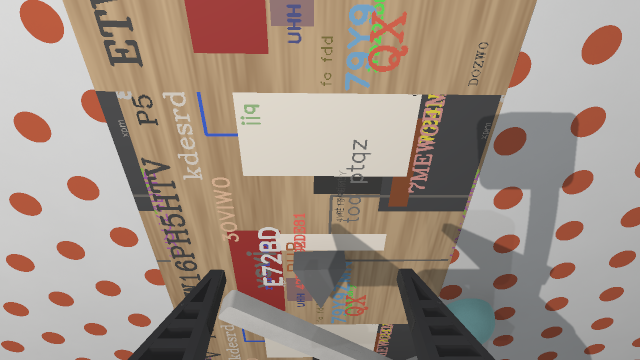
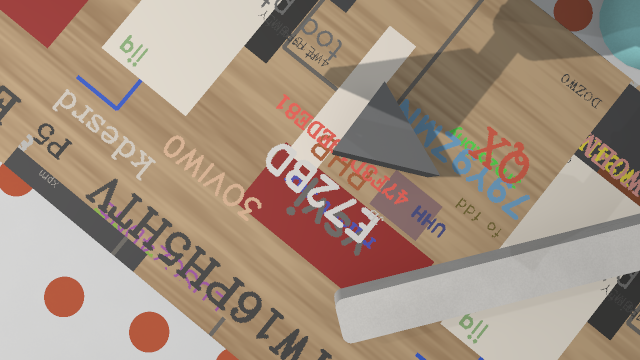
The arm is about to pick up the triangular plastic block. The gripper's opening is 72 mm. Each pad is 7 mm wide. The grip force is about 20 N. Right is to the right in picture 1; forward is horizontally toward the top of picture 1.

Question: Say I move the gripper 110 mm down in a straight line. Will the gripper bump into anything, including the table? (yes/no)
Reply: yes
